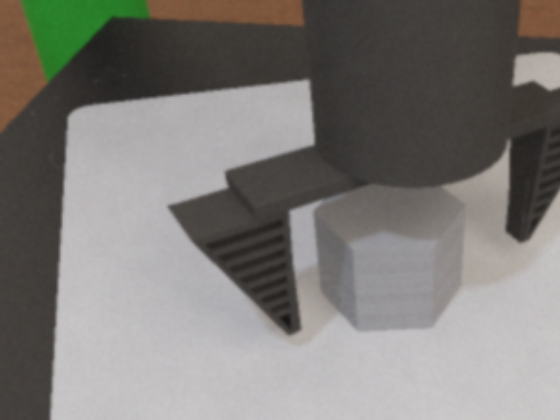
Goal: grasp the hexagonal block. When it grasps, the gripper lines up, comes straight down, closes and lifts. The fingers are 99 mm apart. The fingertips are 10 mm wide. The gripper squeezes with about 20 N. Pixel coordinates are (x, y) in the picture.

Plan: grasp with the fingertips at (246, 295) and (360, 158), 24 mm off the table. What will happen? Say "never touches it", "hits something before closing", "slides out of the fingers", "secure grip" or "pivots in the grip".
never touches it
